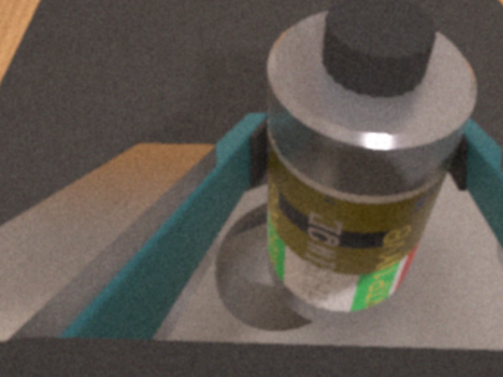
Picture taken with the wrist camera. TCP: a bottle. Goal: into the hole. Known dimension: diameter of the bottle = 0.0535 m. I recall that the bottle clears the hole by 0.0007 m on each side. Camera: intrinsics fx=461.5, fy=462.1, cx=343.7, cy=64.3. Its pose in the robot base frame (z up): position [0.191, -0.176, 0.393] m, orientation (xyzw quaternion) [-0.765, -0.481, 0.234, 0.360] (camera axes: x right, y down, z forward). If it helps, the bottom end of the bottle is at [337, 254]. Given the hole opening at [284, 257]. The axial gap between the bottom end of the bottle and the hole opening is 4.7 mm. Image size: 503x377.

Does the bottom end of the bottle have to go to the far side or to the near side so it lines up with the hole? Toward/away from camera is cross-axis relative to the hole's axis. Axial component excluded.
far side

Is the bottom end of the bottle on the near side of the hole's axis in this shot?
yes

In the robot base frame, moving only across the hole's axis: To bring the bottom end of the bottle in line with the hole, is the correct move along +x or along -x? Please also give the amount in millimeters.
-x, 11 mm

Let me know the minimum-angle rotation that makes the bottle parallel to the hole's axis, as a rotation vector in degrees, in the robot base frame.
[6, -3, 0]

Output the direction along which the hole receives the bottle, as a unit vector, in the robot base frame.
[0.00, 0.00, -1.00]

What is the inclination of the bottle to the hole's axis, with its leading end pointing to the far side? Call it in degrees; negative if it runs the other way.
+2

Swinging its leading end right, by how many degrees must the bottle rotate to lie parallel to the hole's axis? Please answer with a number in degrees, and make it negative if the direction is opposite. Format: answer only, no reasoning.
+7

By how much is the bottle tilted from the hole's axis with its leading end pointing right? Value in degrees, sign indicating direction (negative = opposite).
-7

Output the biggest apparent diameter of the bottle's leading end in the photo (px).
128 px

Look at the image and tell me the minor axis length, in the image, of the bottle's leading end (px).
121 px

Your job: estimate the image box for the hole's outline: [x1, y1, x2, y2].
[214, 198, 353, 331]

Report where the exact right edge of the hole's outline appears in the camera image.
[352, 246]

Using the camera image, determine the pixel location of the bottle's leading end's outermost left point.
[273, 261]

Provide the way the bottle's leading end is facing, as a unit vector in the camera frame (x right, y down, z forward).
[-0.11, 0.77, 0.63]

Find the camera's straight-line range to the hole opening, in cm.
20.1 cm

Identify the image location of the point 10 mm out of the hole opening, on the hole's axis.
[282, 243]

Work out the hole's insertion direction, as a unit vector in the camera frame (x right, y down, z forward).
[0.01, 0.78, 0.63]

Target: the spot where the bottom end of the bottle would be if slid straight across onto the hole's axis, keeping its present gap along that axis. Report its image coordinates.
[283, 251]

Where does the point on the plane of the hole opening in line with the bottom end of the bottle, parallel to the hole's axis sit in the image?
[337, 261]

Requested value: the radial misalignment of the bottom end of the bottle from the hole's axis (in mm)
21 mm
